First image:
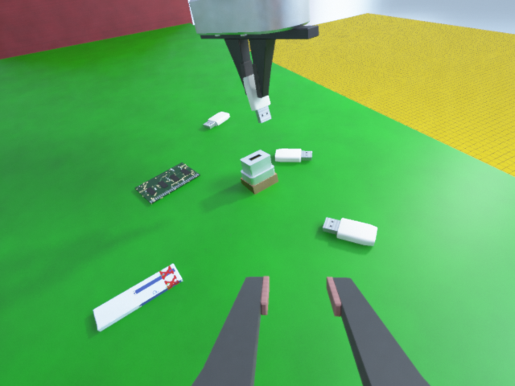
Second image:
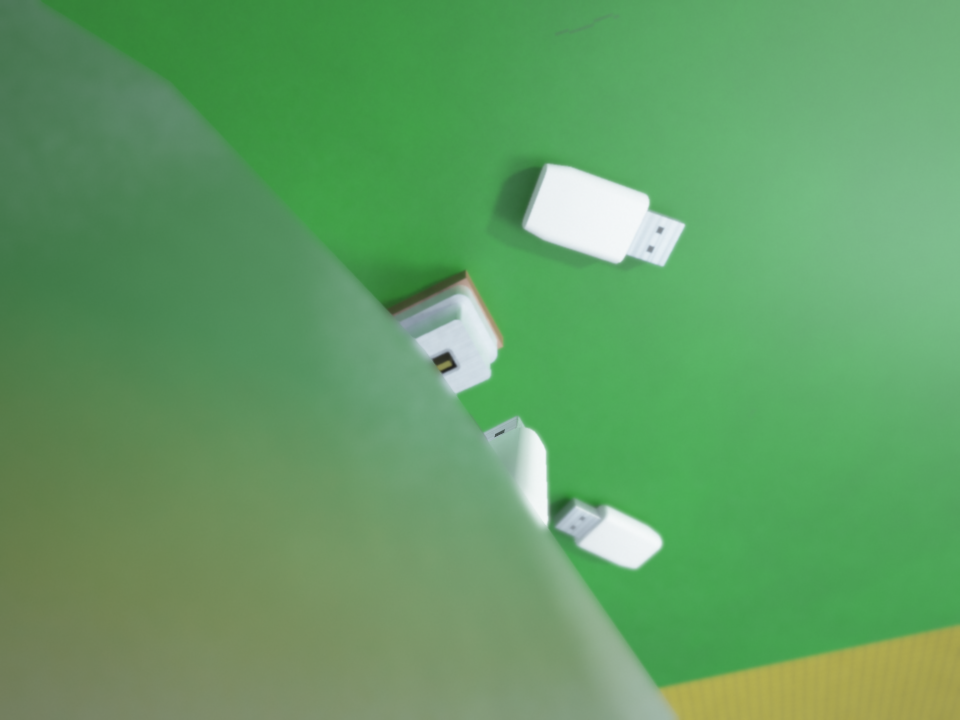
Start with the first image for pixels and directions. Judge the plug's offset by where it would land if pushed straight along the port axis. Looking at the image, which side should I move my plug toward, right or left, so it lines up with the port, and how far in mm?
Left, 14.5 mm

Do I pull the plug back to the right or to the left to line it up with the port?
left

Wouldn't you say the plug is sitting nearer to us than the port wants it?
No

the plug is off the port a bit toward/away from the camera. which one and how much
away, 2.8 mm

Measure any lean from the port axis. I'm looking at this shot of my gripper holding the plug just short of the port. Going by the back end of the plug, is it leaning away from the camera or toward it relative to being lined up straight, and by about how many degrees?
Away from the camera, 12°

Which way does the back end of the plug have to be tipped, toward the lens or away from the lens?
Toward the lens

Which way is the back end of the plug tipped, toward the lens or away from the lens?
Away from the lens

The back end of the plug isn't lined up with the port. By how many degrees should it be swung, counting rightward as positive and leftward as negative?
+7°

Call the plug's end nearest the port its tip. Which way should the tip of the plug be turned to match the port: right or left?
Left
